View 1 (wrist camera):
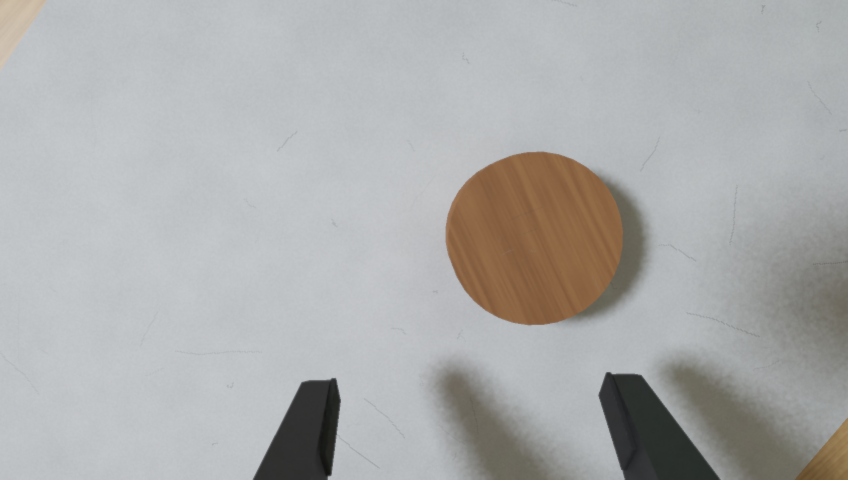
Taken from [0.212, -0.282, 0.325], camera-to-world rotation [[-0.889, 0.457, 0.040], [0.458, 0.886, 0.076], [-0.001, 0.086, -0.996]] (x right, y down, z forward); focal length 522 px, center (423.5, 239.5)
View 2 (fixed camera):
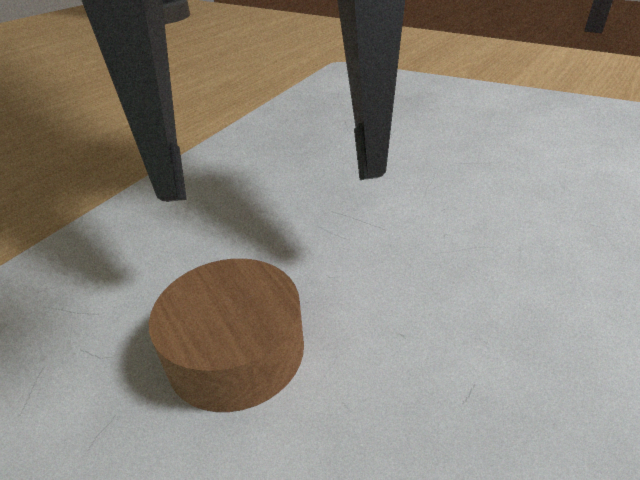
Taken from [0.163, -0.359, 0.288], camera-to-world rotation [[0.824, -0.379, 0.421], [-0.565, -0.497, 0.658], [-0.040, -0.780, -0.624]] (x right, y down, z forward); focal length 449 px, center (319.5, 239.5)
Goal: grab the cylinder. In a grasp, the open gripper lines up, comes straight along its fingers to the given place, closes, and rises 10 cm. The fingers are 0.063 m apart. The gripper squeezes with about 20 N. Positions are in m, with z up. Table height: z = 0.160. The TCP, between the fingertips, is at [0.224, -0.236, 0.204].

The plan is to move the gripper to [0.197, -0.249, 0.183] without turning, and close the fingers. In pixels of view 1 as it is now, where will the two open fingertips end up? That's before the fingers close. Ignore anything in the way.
[414, 279] and [642, 274]

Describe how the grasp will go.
It slips out of the fingers as they lift.
